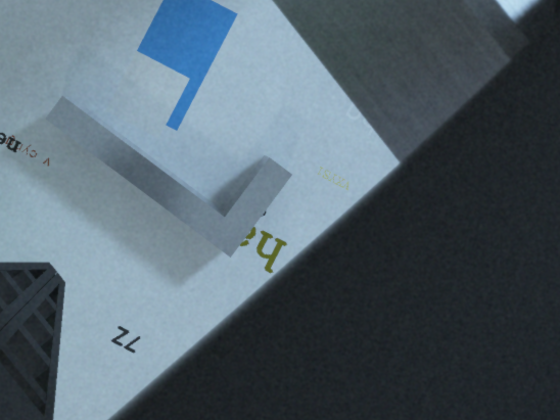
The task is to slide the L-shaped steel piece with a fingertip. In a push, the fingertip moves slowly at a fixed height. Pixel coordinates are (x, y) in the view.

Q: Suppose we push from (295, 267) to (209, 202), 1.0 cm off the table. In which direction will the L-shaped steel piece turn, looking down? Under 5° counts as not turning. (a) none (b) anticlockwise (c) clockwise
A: a
